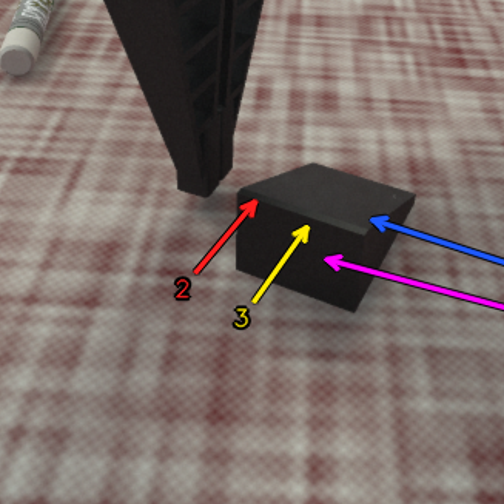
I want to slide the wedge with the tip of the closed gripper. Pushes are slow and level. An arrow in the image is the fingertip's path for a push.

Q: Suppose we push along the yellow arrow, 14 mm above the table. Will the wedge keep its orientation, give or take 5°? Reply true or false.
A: true
